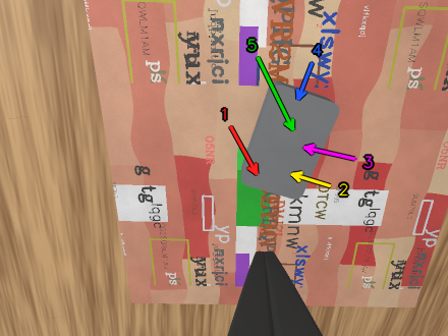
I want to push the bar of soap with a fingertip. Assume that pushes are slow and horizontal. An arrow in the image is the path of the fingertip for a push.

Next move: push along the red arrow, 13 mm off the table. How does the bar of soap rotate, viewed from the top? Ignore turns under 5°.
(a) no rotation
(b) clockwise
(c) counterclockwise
c
